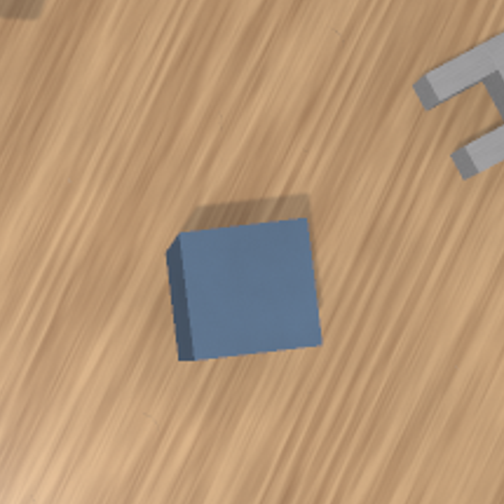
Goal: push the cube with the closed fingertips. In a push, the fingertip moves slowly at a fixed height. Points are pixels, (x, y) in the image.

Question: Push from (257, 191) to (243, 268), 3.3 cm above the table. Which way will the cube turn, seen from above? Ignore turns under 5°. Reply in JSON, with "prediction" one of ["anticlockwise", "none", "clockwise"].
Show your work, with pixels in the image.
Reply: In the image, it goes mostly down.
The center of mass is at (237, 295). Projected to the push's height, it's at (241, 293).
The push's line passes through the center of mass.
Pushing down, through the center of mass, slides it with almost no turn.
Answer: {"prediction": "none"}
